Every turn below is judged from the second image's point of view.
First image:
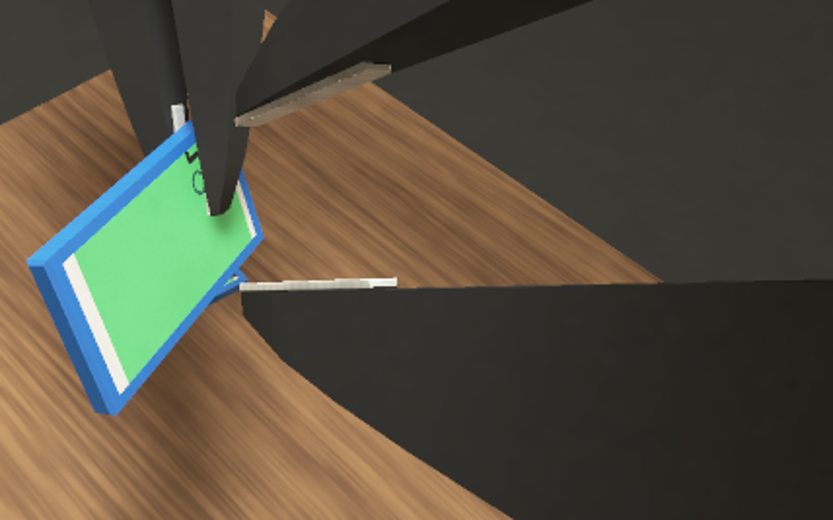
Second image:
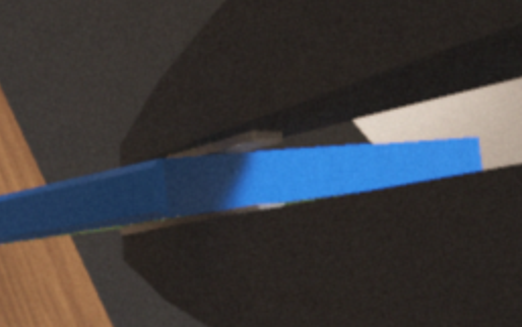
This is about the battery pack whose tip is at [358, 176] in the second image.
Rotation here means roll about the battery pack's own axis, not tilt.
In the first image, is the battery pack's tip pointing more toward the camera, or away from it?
toward

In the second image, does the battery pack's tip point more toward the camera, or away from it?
away

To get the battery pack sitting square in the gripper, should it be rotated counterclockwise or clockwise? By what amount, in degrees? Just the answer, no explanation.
clockwise, 2°
